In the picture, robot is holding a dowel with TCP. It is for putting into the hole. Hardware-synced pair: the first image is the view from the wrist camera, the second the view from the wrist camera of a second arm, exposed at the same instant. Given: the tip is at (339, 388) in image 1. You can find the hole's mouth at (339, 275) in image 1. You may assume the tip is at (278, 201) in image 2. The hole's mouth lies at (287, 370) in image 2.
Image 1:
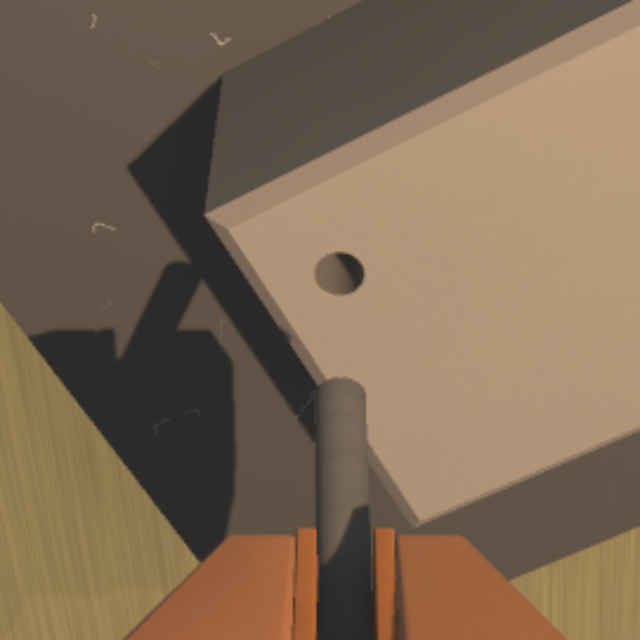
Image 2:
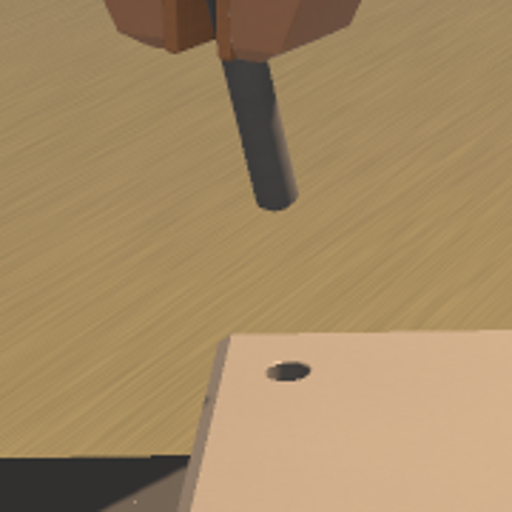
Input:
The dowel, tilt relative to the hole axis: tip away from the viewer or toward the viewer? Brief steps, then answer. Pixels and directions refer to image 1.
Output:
If it were straight, the dowel would be seen about 33° from end-on
It's seen about 51° from end-on
Its rear end leans 51 - 33 = 18° away from the viewer, so its tip points toward the viewer
=> toward
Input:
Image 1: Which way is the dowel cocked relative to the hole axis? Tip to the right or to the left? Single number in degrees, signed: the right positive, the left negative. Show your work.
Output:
Tip at (339, 388)
20 mm back along its center line: (344, 590)
If it were straight, that would be at (341, 535)
The difference has a component of 2.7 px to the right
At about 13.24 px/mm, that's 2.7 / 13.24 = 0.2 mm
Its rear end leans asin(0.2 / 20) = 1° that way, so its tip points to the left
=> -1
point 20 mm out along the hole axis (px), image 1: (340, 392)
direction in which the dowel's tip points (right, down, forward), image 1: [-0.03, -0.78, 0.62]
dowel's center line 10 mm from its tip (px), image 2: (258, 119)
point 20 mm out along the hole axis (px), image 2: (281, 187)
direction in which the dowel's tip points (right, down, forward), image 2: [0.13, 0.83, 0.54]
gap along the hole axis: 18.6 mm
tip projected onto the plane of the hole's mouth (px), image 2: (284, 372)
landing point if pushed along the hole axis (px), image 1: (338, 279)
